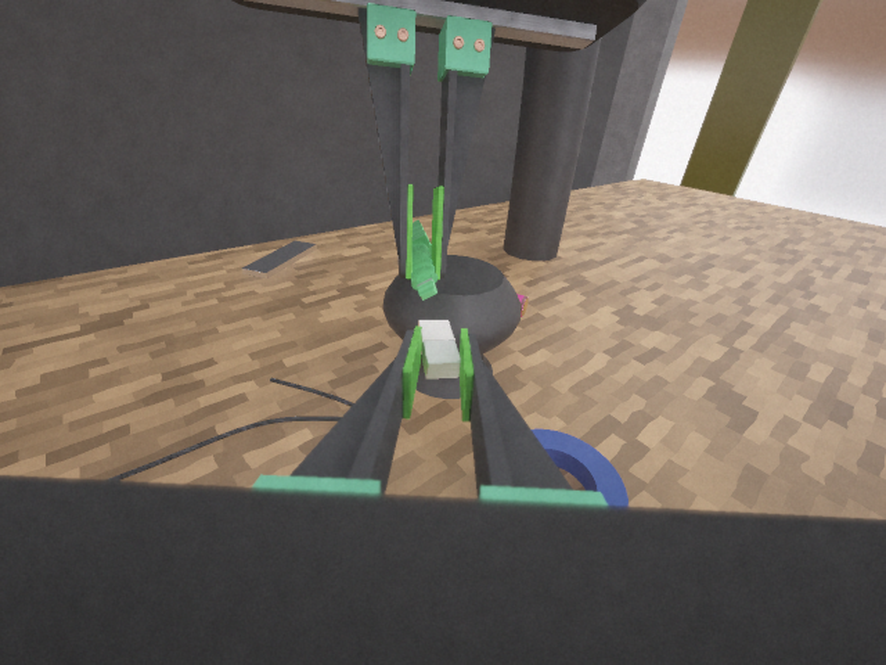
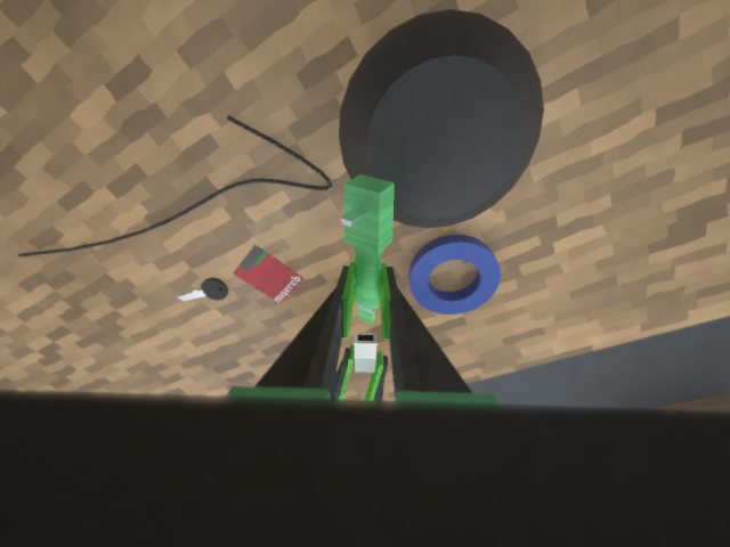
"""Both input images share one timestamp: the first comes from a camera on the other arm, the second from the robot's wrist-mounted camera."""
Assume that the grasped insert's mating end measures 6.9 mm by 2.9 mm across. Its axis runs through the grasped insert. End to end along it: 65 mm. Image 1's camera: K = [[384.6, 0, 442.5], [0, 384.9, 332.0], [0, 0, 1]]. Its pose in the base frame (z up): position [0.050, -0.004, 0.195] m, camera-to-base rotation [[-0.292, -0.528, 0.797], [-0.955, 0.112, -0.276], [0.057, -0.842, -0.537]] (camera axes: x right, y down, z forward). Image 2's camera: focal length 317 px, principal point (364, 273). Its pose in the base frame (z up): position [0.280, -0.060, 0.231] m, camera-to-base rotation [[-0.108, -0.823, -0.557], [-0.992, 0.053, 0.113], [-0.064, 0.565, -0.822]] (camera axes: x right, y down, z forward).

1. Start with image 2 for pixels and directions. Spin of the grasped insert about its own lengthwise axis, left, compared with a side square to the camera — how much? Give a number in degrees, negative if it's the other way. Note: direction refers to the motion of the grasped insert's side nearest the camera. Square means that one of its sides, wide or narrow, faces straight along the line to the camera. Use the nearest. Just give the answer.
31.3
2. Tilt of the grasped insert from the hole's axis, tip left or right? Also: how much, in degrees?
0.0°
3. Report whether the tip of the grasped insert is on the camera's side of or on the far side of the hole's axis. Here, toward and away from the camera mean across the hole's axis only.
Camera's side
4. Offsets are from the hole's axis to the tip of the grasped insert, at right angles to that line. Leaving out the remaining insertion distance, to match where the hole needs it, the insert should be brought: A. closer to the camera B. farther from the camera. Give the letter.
B
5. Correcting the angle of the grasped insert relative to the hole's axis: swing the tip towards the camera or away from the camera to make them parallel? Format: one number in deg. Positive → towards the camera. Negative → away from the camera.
0.1
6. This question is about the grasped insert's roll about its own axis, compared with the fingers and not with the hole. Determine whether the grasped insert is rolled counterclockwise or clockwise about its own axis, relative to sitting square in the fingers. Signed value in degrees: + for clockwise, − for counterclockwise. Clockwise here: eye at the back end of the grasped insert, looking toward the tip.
30.9
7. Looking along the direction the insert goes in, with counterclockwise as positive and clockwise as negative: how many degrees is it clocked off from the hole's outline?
-30.9°
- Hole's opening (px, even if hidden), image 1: (432, 327)
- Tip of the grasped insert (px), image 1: (428, 294)
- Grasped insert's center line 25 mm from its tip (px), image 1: (420, 266)
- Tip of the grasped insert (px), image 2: (366, 319)
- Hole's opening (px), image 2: (365, 337)
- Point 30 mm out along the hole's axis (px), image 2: (366, 292)
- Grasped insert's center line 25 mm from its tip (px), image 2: (367, 277)
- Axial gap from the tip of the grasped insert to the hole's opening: 17.1 mm
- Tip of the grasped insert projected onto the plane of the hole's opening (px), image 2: (366, 344)
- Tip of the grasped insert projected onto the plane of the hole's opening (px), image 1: (435, 318)
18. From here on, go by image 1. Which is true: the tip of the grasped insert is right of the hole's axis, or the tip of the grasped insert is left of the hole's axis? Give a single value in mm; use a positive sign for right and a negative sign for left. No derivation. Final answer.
1.7
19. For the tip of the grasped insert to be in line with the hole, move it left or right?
Left
